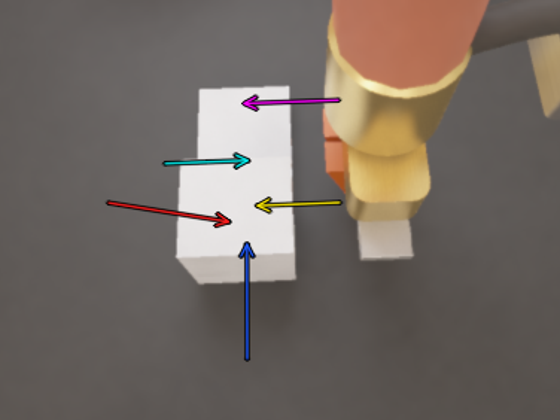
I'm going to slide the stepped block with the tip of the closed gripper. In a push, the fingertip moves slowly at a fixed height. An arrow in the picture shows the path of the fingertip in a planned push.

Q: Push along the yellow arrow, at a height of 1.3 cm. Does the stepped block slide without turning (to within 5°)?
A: Yes.
